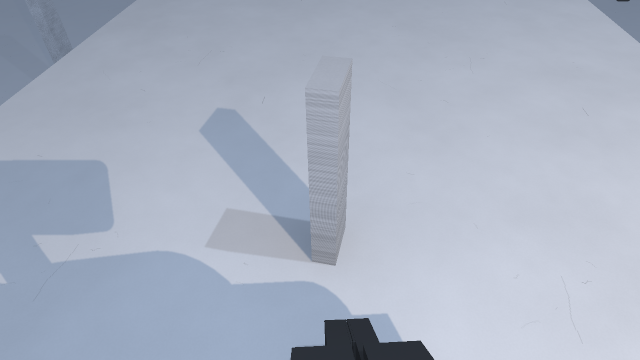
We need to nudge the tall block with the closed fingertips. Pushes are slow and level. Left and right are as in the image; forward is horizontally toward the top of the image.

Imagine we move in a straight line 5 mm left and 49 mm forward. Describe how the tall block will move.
It slides along with almost no turn.
